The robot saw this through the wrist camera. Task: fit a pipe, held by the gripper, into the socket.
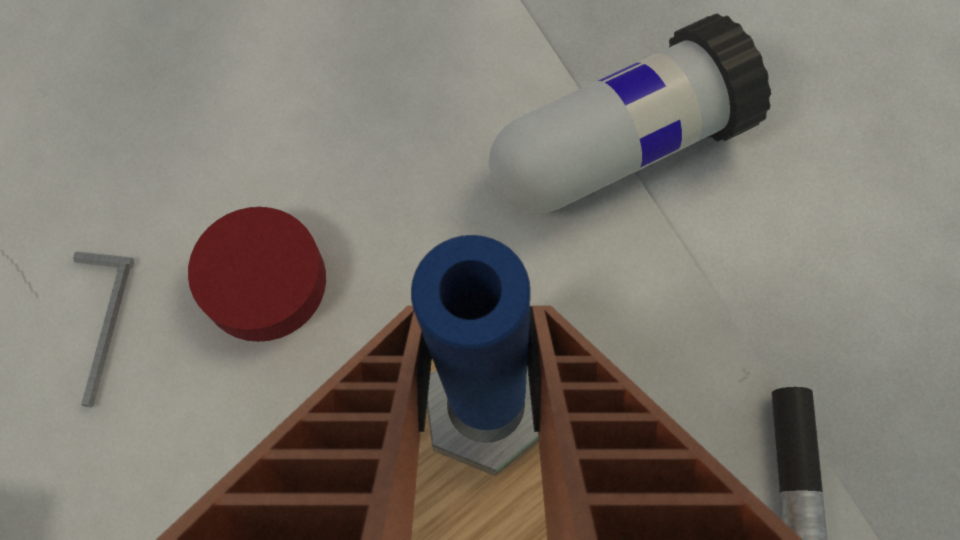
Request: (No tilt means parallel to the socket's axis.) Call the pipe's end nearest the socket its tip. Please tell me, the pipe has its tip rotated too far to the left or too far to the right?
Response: Too far to the right.
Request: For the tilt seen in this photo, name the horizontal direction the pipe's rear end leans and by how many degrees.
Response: Left, 2°
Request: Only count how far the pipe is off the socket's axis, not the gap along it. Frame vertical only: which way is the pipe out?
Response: Toward the bottom
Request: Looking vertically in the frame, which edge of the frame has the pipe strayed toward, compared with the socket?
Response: The bottom edge
